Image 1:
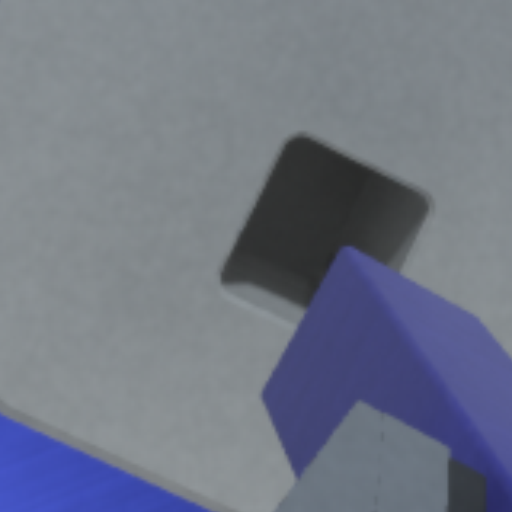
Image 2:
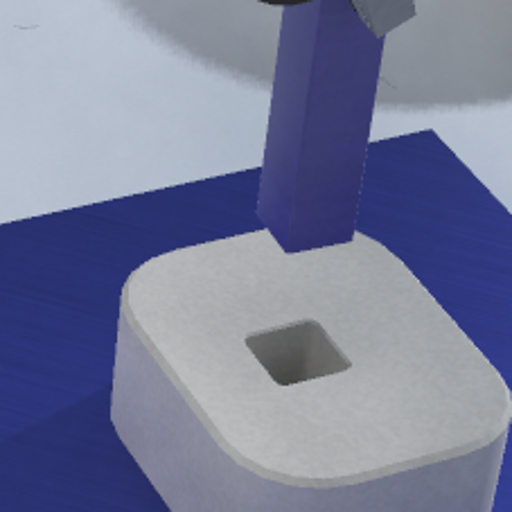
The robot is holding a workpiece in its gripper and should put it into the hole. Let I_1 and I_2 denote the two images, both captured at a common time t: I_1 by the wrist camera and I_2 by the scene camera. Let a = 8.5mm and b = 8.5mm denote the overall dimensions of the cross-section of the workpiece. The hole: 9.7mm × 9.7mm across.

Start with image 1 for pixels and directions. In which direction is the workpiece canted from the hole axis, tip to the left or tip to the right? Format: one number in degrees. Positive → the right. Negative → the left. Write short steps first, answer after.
Tip at (372, 359)
10 mm back along its center line: (410, 421)
If it were straight, that would be at (410, 421)
The difference has a component of 0.0 px to the right
At about 21.14 px/mm, that's 0.0 / 21.14 = 0.0 mm
Its tail end leans asin(0.0 / 10) = 0° that way
Answer: 0

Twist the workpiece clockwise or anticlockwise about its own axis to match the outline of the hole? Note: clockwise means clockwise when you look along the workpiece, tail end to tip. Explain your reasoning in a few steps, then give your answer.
Across its tip, its midline runs from (329, 438) to (414, 281)
Matched to the hole, that would run from (332, 440) to (410, 280)
So it's rolled about 3° clockwise
Answer: anticlockwise

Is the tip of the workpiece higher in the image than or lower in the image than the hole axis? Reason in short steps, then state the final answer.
Tip at (372, 359), hole at (326, 243)
Gap along the axis ≈ 18.7 mm
Pushed straight in, it lands at (315, 267)
Its miss has a component of 22.6 px toward the bottom of the picture
Scale that way ≈ 17.64 px/mm
Offset = 22.6 / 17.64 = 1.3 mm
Answer: lower
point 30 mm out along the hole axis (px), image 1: (430, 400)
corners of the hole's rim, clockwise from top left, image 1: (293, 131), (435, 201), (360, 356), (214, 287)
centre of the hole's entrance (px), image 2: (296, 351)
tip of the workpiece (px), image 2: (304, 226)
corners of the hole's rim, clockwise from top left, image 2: (241, 336), (312, 319), (352, 367), (279, 385)
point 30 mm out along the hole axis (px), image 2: (327, 141)
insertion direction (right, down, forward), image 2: [-0.06, 0.76, 0.65]
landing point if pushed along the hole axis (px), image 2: (285, 354)
